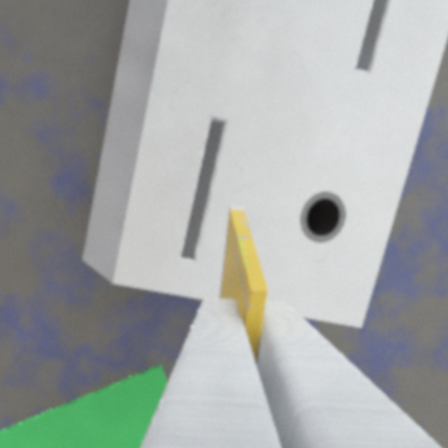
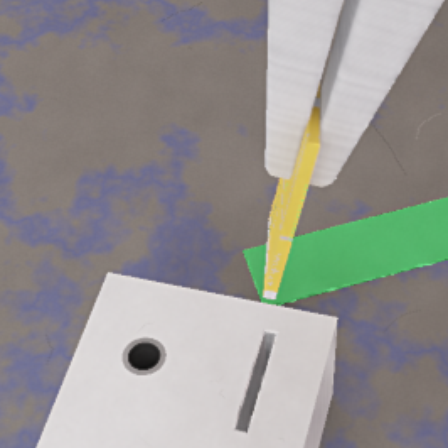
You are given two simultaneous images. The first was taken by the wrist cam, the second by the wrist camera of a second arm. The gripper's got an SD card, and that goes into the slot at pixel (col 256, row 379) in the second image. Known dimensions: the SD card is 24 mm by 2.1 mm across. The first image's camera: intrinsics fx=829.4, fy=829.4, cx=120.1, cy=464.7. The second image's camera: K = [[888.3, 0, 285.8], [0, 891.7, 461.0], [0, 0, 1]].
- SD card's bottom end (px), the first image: [227, 280]
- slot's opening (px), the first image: [202, 191]
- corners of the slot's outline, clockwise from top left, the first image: [211, 118], [225, 121], [194, 260], [181, 257]
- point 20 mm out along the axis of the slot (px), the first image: [240, 199]
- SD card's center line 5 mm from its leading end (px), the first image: [229, 293]
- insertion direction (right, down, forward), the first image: [-0.21, -0.36, 0.91]
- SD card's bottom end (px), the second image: [271, 257]
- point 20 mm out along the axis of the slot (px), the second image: [251, 324]
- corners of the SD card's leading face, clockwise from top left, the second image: [268, 218], [279, 220], [274, 300], [263, 298]
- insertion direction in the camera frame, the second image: [0.01, 0.43, 0.90]
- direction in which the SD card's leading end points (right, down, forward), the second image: [-0.23, 0.61, 0.76]
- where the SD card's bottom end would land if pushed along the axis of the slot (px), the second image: [274, 331]
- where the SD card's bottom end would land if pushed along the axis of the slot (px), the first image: [183, 259]
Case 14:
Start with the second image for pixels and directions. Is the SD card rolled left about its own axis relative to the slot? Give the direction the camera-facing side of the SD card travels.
no
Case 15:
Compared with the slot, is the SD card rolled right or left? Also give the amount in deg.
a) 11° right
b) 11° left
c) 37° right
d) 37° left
a
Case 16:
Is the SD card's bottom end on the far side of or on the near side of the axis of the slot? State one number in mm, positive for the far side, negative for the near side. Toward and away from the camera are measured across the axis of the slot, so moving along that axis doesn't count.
12
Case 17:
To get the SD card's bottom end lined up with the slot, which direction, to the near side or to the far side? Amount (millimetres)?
12 mm to the near side
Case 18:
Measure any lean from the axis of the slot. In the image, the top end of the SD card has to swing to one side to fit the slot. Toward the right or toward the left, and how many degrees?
Toward the left, 15°
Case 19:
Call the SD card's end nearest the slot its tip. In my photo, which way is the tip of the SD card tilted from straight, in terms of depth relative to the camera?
Toward the camera
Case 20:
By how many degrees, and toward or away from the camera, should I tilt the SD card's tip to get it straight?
12 degrees, away from the camera.
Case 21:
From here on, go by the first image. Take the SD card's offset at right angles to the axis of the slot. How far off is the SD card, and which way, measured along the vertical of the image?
13 mm toward the bottom
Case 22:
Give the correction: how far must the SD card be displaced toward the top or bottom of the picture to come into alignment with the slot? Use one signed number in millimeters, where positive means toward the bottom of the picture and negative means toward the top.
-13 mm
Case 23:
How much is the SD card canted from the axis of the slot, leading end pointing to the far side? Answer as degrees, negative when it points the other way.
9
